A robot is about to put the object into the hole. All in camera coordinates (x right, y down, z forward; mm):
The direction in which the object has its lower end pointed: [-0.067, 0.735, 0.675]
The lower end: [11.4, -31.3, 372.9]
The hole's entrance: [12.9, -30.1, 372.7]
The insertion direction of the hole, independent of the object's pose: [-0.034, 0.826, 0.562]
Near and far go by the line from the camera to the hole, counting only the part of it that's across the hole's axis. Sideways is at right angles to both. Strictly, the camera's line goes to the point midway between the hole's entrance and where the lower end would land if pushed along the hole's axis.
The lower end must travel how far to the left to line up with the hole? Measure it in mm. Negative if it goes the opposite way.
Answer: -1.6
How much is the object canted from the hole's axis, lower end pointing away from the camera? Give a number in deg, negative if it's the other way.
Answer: 8.2
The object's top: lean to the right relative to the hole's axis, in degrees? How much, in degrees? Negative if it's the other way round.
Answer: 2.4
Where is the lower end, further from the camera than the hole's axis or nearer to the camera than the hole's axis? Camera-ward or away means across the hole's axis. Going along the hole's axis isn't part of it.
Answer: Further
